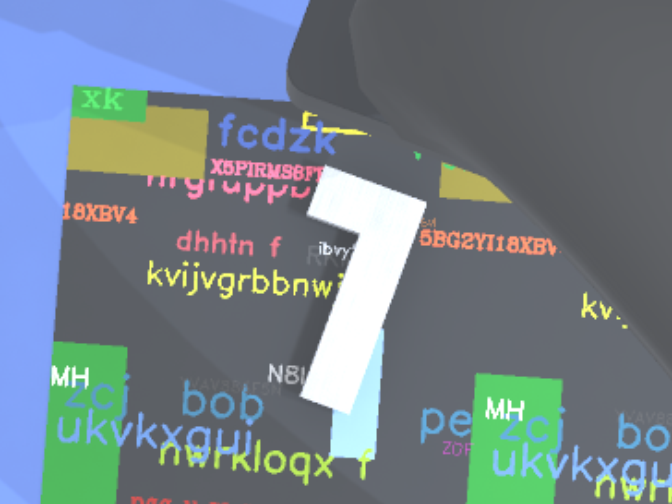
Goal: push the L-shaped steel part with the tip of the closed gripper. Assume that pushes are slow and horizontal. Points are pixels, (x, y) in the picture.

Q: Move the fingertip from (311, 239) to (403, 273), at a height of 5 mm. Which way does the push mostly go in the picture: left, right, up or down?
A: right

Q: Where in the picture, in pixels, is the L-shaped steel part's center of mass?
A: (358, 279)

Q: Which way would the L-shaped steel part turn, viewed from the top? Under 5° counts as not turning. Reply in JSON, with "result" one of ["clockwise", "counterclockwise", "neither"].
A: {"result": "clockwise"}
